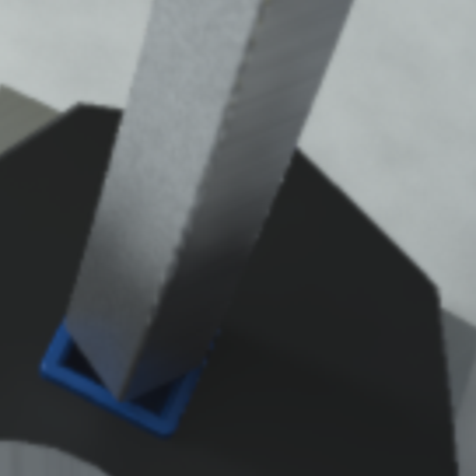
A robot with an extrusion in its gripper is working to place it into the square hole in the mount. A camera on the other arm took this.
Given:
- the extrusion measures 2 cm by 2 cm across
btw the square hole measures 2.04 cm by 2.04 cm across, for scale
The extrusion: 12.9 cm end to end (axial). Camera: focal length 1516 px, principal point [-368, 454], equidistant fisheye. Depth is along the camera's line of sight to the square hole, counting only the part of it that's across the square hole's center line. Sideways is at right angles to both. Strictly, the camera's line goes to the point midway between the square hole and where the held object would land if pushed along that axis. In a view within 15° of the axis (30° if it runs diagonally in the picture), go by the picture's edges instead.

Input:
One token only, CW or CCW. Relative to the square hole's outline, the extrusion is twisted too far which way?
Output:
CW
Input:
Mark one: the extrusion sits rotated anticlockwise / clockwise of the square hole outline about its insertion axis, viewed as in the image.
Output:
clockwise
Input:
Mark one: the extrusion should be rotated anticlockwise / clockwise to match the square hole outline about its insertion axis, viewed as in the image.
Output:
anticlockwise
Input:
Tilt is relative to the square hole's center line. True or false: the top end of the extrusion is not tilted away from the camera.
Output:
False
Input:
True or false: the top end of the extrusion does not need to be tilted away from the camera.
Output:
True
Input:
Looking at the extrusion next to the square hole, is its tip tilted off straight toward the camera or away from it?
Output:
Its tip is tilted off toward the camera.
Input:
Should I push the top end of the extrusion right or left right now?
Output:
Right
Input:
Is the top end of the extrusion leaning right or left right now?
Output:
Left
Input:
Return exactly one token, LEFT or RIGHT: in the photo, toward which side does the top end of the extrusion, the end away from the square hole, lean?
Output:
LEFT
